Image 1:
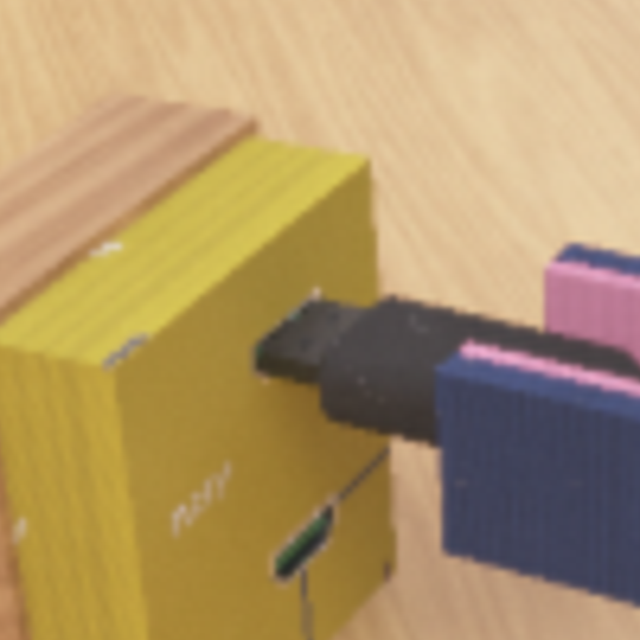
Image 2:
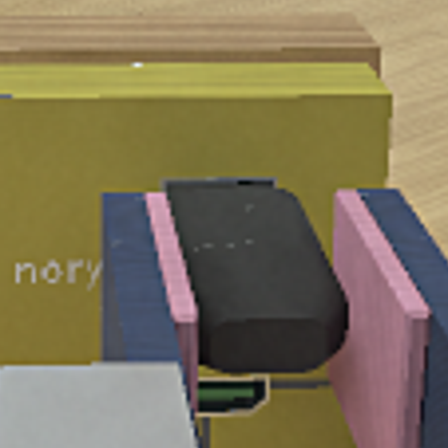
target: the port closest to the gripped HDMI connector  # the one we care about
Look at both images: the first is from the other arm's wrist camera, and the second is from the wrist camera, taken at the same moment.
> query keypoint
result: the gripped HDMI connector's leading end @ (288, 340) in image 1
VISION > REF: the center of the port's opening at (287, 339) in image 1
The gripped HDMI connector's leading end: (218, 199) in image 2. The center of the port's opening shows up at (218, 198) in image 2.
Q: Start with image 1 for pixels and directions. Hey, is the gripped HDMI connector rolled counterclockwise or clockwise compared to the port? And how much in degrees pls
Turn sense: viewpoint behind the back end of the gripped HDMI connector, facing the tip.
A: 0 deg

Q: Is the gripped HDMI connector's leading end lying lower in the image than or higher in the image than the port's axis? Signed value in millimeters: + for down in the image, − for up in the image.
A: 0.0

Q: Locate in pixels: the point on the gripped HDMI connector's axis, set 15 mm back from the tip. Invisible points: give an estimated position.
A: (403, 367)

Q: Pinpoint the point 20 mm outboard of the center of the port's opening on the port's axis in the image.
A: (441, 374)

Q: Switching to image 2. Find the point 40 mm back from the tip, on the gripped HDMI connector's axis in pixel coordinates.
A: (262, 327)

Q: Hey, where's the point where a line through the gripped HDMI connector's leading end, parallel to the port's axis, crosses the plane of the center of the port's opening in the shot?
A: (218, 199)

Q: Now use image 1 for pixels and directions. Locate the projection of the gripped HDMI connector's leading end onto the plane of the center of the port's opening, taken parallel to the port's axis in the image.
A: (287, 340)

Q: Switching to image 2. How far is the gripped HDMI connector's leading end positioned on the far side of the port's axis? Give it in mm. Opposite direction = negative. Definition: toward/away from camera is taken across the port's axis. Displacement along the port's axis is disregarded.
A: 0.0
